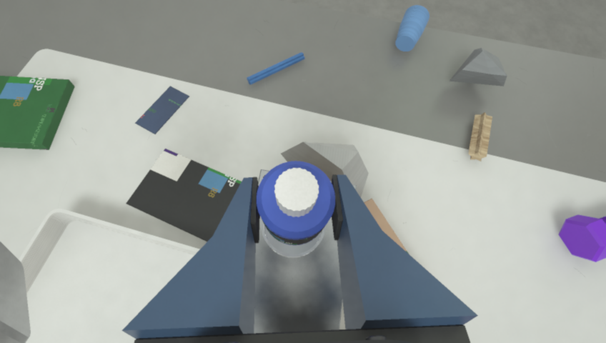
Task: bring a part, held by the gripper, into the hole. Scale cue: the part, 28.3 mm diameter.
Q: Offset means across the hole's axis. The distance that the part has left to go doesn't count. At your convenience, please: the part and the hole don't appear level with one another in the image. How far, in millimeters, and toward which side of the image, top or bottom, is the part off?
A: Toward the top, 1.1 mm

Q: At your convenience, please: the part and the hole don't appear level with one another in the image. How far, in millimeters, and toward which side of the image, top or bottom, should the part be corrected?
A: Toward the bottom, 1.1 mm

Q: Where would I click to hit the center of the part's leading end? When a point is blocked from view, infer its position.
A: (294, 213)

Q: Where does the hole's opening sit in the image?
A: (293, 223)

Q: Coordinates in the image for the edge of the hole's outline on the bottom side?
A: (293, 254)

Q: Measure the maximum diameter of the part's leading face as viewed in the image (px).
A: 54

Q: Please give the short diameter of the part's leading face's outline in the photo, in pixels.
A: 53

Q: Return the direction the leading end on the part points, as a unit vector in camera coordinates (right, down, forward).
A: [-0.02, 0.29, 0.96]

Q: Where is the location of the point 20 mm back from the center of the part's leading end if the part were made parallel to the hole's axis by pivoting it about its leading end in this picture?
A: (295, 205)

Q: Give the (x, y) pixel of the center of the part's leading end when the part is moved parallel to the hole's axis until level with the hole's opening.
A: (294, 221)
